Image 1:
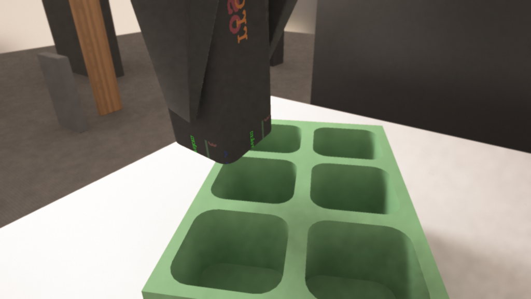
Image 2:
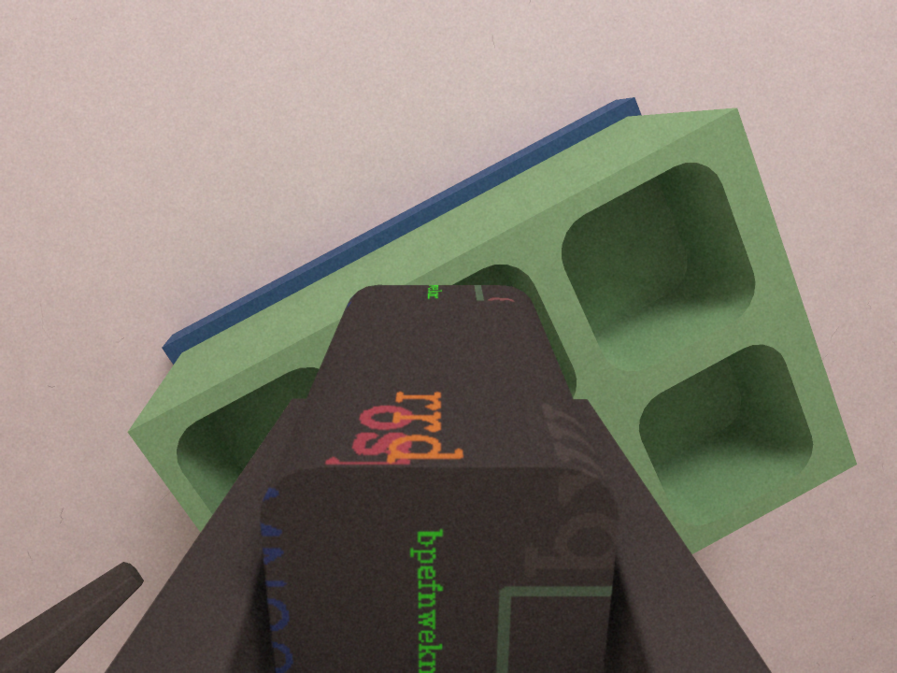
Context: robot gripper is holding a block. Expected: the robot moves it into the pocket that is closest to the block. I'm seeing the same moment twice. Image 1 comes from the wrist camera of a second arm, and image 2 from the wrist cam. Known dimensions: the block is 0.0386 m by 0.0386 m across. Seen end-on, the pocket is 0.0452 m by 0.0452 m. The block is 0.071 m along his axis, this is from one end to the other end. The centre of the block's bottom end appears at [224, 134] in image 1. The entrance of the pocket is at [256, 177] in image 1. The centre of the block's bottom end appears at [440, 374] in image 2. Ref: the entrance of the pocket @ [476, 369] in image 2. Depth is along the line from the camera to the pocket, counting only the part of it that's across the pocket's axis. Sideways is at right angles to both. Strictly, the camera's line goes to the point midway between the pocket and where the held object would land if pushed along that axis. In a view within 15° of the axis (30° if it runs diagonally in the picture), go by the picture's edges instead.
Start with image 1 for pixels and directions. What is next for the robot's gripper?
Swing the block's rear end 3° right and 9° away from the camera, pivoting on its leading end. Turn it 27° counterclockwise, as seen from its rear end. Move the block 16 mm right and 5 mm away from the camera. Then push it straight in.
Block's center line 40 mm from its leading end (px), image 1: [214, 59]
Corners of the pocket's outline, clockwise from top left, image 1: [227, 155], [298, 160], [292, 205], [205, 197]
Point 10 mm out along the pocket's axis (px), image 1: [255, 162]
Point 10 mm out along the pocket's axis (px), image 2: [484, 382]
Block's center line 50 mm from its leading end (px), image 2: [439, 511]
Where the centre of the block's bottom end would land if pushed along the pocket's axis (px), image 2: [421, 336]
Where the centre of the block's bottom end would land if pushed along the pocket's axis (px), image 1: [227, 183]
